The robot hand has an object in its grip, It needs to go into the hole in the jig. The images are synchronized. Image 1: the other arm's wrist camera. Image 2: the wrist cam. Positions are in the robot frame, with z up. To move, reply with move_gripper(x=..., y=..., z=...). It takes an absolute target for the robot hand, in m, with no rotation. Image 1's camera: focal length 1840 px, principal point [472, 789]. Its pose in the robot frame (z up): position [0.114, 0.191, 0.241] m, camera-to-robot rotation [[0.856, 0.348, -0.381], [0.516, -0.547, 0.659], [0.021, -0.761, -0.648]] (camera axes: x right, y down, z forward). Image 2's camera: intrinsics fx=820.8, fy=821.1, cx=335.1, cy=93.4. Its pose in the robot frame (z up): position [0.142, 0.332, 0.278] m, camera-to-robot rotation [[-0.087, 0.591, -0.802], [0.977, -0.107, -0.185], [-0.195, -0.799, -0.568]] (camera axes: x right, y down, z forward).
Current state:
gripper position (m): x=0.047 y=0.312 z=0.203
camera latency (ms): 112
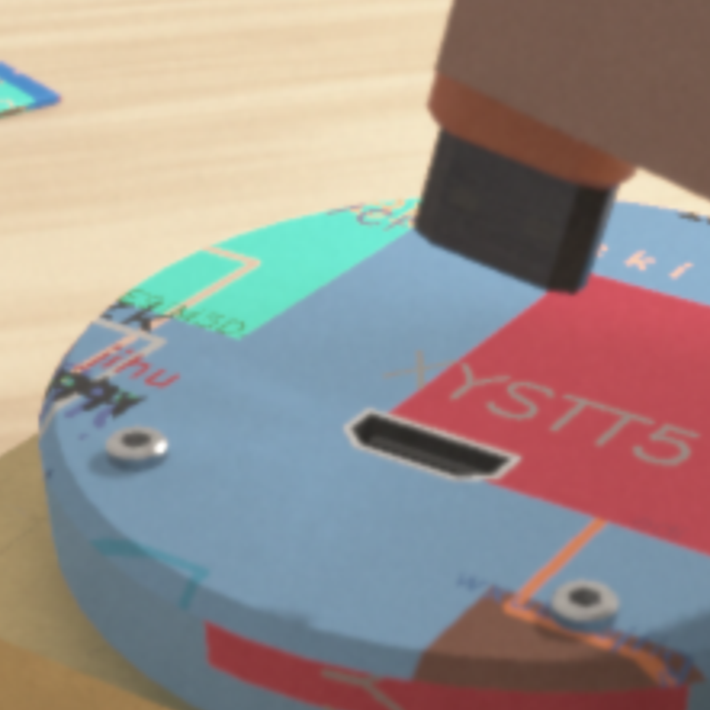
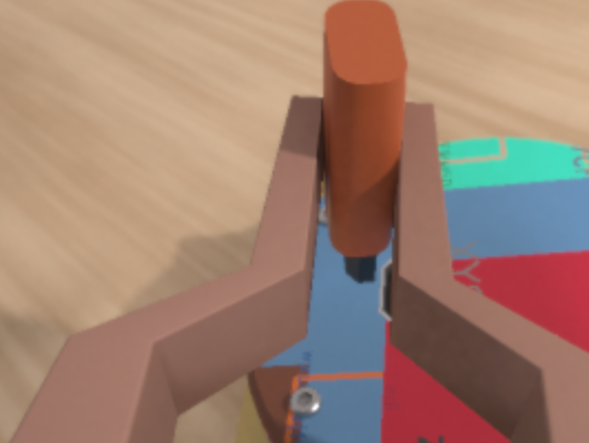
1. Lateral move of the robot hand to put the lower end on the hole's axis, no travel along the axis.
move_gripper(x=0.038, y=0.316, z=0.203)
